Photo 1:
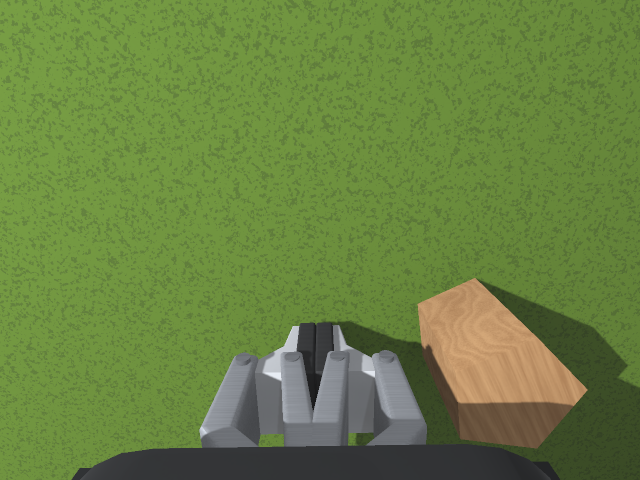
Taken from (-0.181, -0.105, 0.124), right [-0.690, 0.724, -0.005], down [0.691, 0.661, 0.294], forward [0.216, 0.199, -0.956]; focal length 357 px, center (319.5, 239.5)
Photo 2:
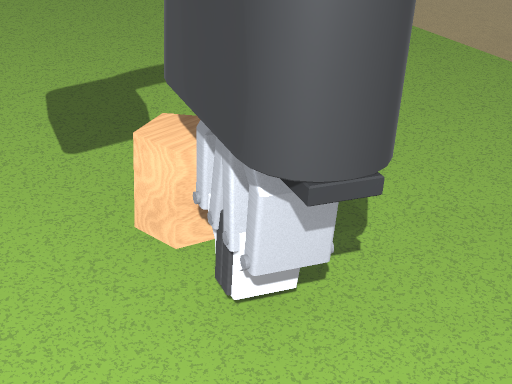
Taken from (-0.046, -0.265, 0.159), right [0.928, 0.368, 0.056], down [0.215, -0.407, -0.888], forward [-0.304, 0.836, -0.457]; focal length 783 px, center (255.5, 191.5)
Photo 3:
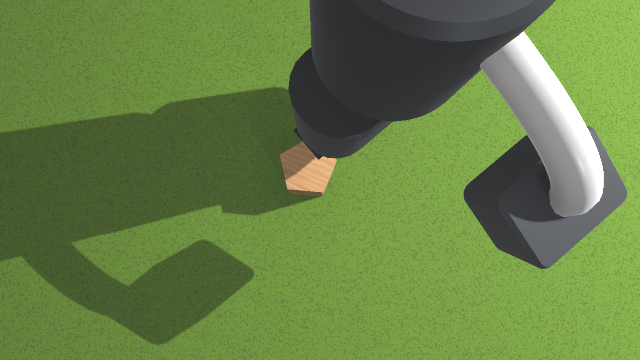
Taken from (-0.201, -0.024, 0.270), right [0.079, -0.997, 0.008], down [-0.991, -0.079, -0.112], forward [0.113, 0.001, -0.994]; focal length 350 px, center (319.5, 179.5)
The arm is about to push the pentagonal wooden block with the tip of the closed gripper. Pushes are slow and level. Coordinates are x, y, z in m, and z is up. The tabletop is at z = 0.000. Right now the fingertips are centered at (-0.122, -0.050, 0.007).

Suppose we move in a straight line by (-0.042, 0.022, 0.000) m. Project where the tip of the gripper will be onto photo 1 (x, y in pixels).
(439, 316)

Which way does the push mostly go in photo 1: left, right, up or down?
right

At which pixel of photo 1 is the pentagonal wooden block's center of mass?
(484, 355)

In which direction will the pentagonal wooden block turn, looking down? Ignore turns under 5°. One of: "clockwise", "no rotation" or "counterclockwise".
clockwise
